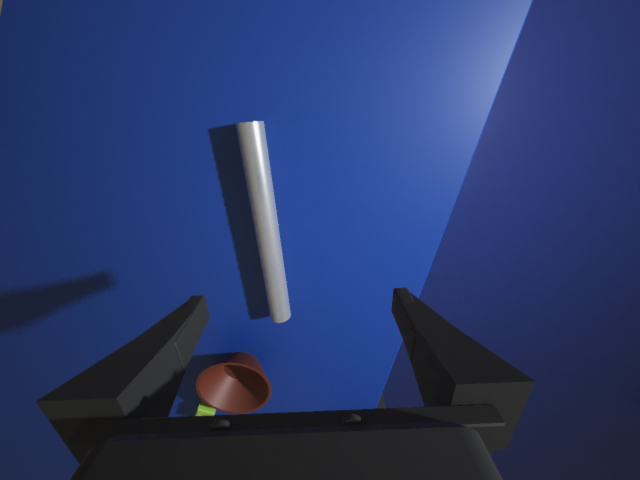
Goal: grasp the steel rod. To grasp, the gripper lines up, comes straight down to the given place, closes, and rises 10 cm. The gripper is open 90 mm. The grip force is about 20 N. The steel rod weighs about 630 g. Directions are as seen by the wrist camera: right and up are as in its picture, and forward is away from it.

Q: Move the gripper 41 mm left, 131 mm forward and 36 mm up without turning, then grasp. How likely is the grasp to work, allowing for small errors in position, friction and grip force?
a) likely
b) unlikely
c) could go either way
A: c

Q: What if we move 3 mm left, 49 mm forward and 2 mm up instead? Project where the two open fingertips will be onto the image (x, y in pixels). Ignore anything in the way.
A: (234, 286) and (368, 281)

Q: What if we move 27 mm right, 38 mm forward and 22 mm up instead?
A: (276, 256) and (419, 251)
